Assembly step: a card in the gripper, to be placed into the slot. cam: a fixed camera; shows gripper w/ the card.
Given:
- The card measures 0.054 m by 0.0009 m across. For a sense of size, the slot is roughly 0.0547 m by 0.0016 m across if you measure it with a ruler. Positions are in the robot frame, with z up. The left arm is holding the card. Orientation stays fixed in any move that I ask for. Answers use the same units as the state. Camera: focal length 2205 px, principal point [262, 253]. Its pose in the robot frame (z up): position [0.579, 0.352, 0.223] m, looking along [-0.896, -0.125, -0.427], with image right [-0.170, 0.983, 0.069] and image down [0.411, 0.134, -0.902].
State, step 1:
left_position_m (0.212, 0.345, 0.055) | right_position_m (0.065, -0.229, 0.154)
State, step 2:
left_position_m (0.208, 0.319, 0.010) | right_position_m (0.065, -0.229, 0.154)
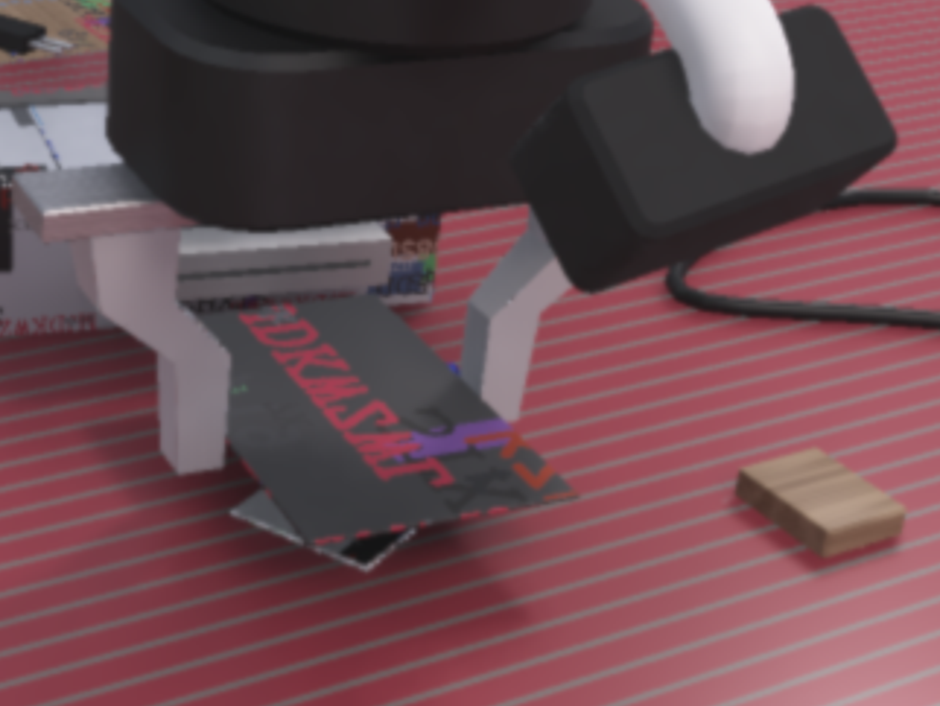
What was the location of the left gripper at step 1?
(0.212, 0.345, 0.055)

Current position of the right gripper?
(0.065, -0.229, 0.154)
